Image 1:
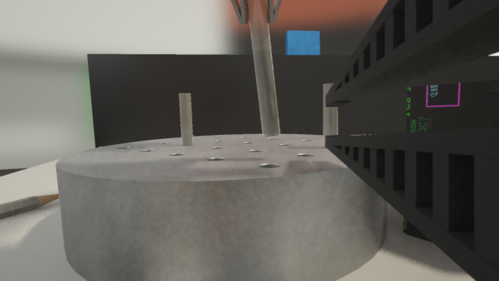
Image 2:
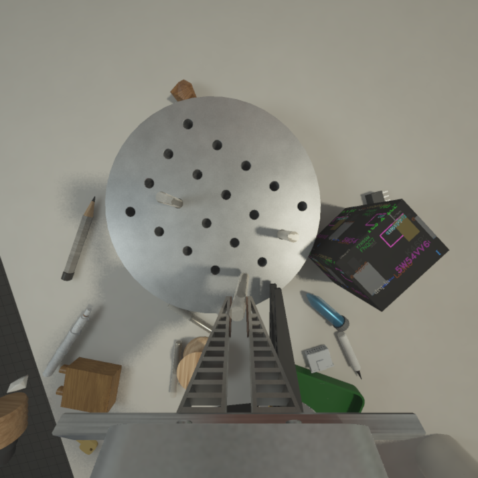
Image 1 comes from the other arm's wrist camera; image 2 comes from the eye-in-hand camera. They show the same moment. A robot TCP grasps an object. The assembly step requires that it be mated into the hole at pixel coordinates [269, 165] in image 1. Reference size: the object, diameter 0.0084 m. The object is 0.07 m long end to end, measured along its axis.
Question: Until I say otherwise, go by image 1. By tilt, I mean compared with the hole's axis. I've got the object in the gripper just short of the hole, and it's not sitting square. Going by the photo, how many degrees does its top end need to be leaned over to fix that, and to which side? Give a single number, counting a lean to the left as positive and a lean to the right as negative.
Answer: -5°
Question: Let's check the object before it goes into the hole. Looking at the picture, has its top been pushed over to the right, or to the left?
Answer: Left
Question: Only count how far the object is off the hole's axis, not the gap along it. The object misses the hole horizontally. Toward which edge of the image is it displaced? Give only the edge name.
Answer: right
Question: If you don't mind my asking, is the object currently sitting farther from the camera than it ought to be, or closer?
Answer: farther
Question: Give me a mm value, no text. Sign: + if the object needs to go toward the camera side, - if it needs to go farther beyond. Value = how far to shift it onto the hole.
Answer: 15.5
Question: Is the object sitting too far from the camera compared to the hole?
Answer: Yes
